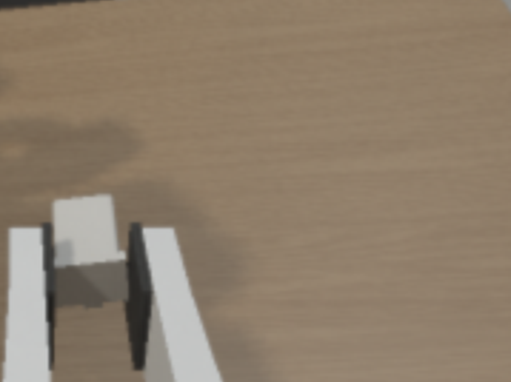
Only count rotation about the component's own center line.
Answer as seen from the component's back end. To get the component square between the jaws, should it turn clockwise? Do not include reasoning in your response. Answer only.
Yes
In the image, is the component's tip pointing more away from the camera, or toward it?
Away
